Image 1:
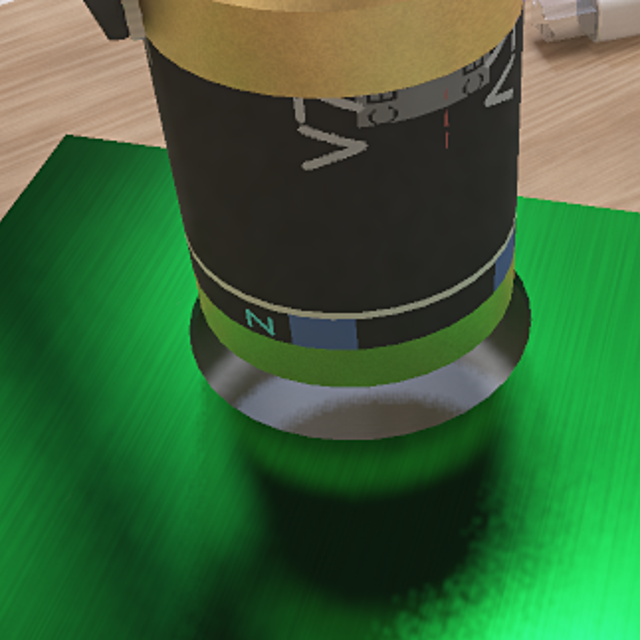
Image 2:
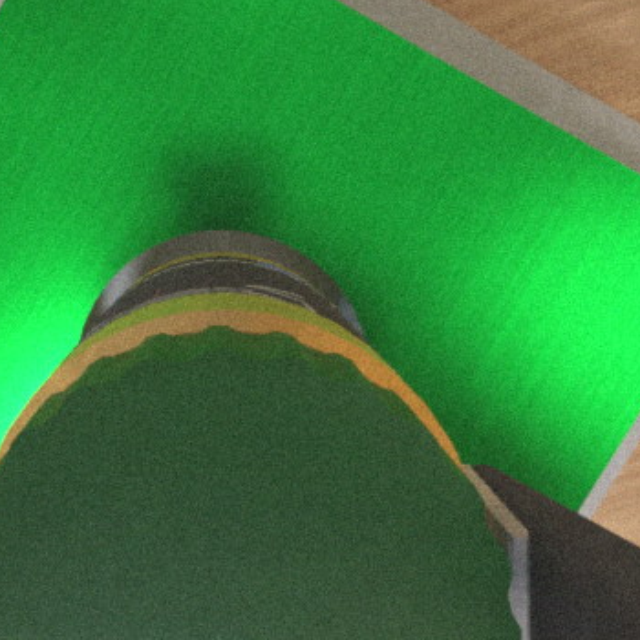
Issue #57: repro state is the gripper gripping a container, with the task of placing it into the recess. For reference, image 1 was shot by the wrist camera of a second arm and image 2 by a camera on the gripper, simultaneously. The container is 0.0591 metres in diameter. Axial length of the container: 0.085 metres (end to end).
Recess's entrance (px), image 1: (361, 314)
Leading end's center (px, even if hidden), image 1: (358, 284)
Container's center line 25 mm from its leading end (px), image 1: (348, 174)
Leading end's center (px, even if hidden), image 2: (221, 389)
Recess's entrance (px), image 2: (221, 378)
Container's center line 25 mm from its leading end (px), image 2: (222, 428)
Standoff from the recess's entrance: 7 mm
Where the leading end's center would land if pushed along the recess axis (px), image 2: (221, 380)
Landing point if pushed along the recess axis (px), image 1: (360, 312)
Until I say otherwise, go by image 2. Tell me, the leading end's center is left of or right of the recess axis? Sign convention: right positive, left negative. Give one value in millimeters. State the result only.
0
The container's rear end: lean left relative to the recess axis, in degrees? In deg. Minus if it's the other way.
0
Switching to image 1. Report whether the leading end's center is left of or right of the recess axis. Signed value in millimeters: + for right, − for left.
0
